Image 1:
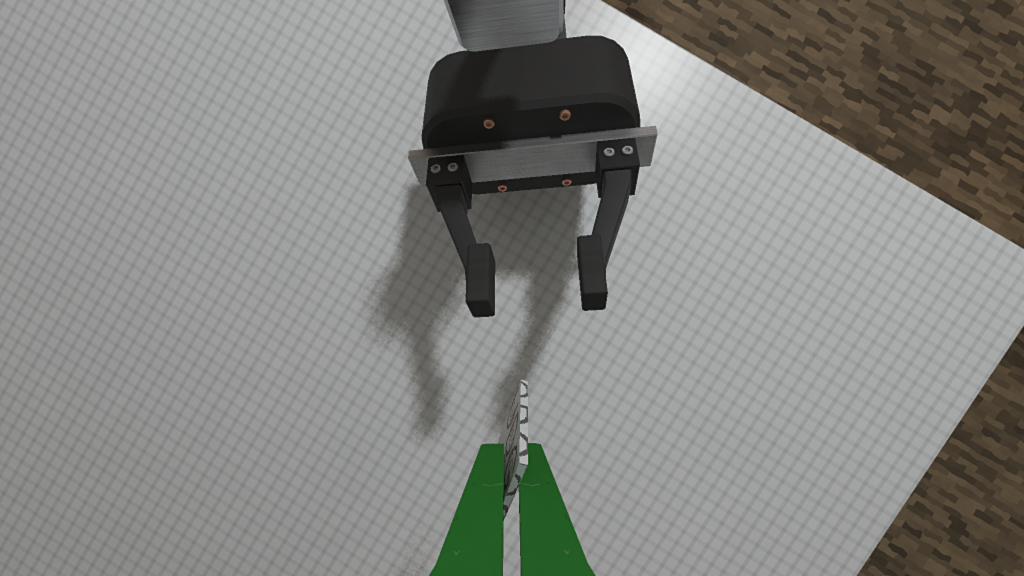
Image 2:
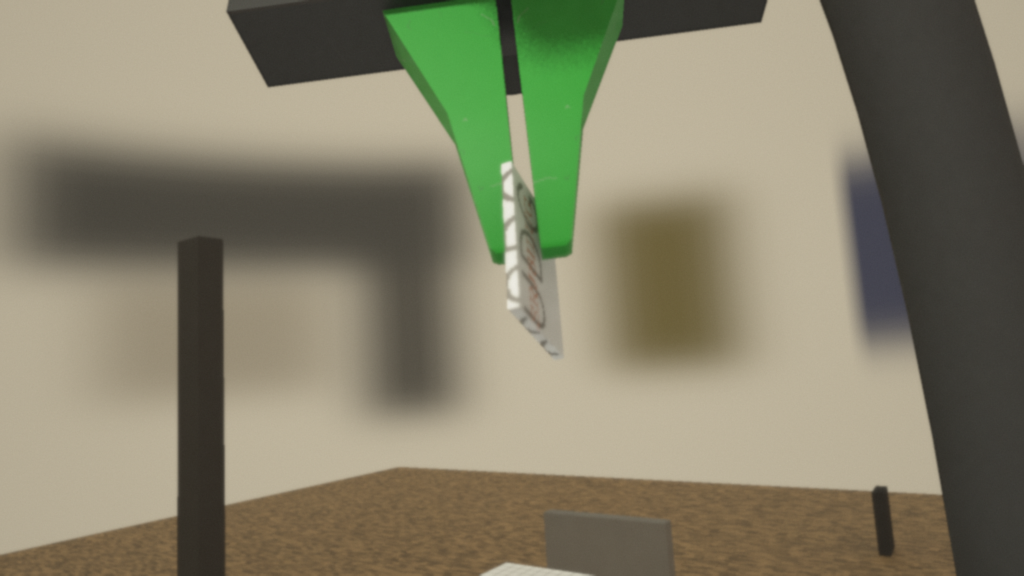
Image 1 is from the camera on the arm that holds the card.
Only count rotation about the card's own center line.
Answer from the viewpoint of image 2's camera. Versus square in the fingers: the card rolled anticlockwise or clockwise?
Anticlockwise

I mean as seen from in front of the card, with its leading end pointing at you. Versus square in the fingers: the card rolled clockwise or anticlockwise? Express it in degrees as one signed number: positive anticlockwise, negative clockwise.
17

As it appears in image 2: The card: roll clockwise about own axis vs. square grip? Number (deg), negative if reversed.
-17

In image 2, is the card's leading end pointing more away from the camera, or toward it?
Toward
